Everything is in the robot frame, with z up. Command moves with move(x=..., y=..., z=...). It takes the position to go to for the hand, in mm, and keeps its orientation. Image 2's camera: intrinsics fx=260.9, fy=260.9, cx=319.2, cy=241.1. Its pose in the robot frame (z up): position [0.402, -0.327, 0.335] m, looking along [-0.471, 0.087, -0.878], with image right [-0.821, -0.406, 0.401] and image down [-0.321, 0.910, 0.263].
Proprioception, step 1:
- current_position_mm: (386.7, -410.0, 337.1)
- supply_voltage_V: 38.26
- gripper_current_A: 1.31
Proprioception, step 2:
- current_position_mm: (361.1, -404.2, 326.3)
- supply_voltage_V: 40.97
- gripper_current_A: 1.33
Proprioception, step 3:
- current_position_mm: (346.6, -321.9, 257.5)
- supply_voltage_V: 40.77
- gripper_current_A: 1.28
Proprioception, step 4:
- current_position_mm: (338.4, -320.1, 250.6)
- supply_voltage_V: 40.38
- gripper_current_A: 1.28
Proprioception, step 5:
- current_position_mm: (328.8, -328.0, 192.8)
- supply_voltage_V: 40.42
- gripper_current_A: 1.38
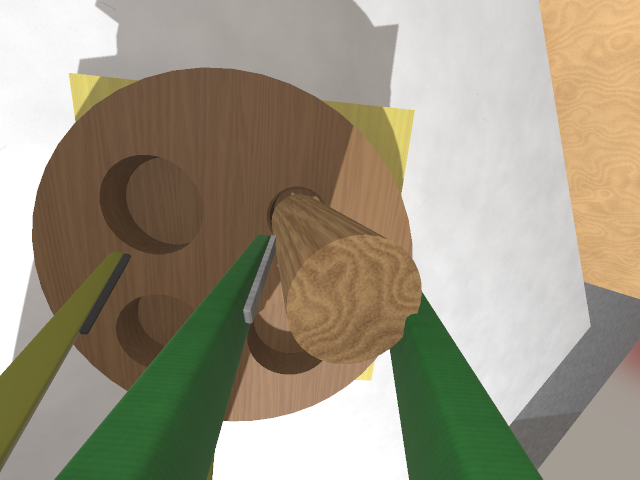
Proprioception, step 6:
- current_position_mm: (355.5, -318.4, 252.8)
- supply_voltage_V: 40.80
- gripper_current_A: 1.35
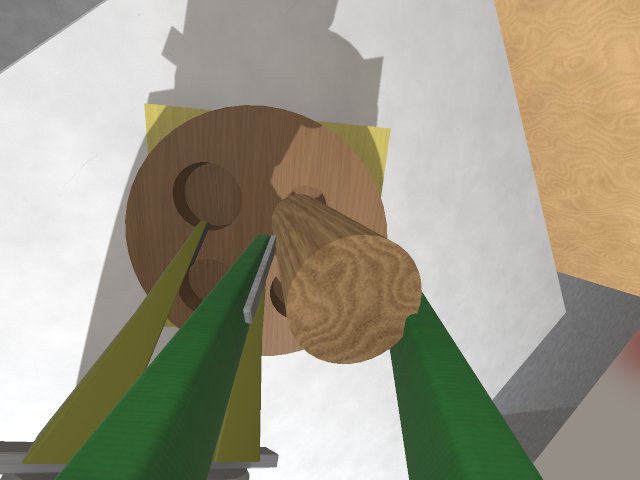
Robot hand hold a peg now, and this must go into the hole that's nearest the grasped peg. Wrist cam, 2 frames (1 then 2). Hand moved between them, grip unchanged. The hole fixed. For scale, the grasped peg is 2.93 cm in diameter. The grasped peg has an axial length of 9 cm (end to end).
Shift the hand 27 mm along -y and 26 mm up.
move(x=355.5, y=-345.4, z=278.8)
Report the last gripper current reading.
1.35 A
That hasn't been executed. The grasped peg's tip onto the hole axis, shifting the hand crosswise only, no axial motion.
move(x=352.1, y=-320.3, z=254.2)
